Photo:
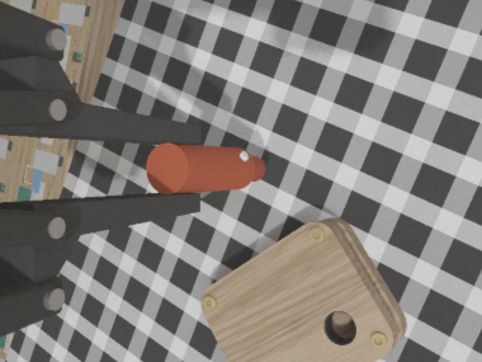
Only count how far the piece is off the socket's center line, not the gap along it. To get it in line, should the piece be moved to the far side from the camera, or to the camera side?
To the camera side, 14.2 mm.
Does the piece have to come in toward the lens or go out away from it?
in
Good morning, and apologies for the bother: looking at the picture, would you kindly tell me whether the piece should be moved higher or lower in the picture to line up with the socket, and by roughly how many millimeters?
Lower, by 63.2 mm
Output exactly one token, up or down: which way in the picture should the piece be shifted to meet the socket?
down
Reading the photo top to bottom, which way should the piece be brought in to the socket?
Toward the bottom
